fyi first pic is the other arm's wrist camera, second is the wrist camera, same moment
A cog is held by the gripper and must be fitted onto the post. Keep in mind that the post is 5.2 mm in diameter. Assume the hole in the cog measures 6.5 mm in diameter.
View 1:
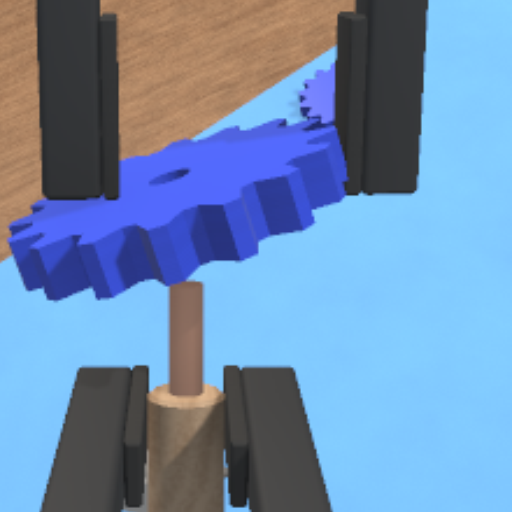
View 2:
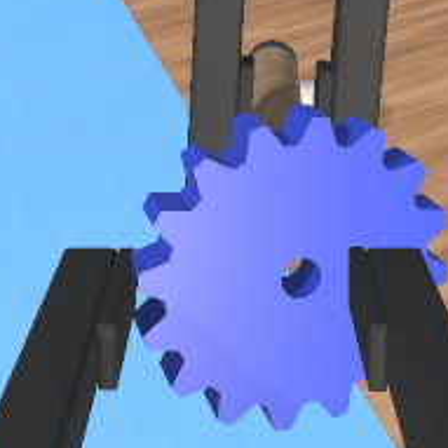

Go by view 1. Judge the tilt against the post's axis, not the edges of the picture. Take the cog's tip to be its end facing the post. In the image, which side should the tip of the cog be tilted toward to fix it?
Left
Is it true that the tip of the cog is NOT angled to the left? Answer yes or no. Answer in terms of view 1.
yes
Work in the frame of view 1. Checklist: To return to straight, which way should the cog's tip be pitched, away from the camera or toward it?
The tip should be pitched 8° toward the camera.
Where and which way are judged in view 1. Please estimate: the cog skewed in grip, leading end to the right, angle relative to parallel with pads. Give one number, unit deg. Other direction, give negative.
18
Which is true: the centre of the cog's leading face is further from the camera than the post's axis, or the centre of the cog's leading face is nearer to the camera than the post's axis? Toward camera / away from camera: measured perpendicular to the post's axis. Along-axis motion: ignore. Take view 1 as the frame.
further
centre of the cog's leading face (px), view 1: (185, 224)
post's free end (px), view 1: (186, 283)
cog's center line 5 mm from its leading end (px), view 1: (174, 193)
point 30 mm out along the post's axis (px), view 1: (186, 80)
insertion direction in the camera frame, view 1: [0.00, 1.00, 0.10]
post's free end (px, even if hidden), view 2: (282, 219)
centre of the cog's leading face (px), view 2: (283, 258)
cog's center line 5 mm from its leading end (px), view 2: (294, 270)
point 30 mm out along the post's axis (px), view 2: (289, 326)
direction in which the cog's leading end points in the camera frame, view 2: [-0.28, -0.20, 0.94]
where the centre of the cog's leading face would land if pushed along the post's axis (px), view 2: (282, 230)
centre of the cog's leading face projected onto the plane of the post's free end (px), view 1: (185, 280)
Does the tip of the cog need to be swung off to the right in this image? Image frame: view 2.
Yes.
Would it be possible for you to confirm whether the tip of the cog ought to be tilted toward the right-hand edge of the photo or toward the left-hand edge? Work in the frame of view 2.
It ought to be tilted toward the right-hand edge.
